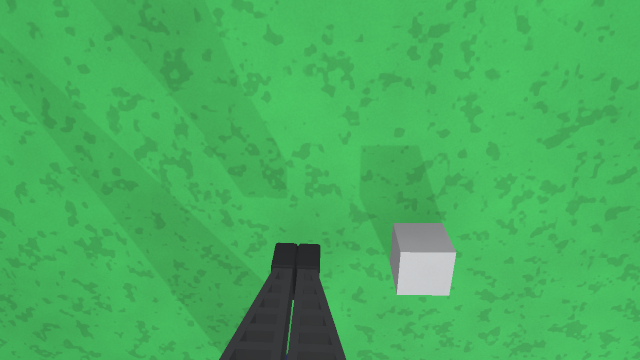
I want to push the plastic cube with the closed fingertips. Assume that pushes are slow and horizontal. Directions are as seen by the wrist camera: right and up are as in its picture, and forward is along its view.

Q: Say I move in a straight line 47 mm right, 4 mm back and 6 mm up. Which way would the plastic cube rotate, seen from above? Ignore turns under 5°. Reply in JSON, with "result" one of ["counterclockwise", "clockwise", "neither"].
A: {"result": "clockwise"}
